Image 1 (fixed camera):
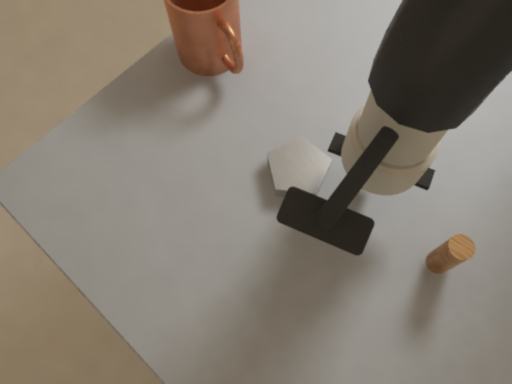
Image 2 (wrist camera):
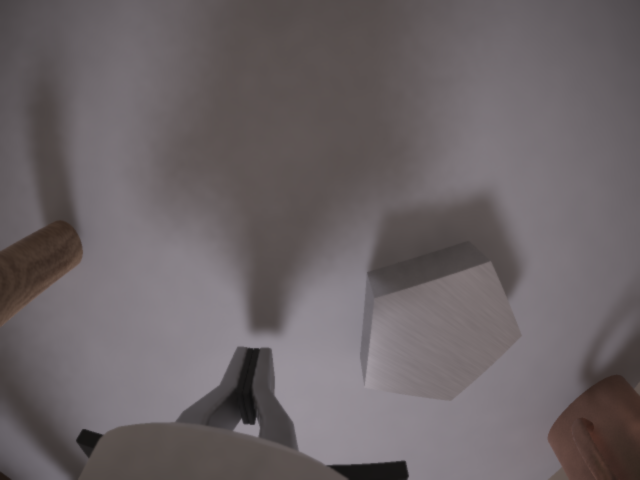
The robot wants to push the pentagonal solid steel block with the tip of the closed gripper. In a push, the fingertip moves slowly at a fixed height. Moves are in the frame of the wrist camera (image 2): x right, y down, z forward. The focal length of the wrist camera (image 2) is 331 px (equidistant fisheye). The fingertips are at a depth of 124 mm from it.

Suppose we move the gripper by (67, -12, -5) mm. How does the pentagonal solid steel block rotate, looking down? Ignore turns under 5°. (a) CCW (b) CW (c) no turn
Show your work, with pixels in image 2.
The push goes from (256, 363) to (429, 336).
In image 2, it goes mostly right.
The center of mass is at (437, 329). Projected to the push's height, it's at (440, 334).
The push's line passes through the center of mass.
Pushing right, through the center of mass, slides it with almost no turn.
Answer: c
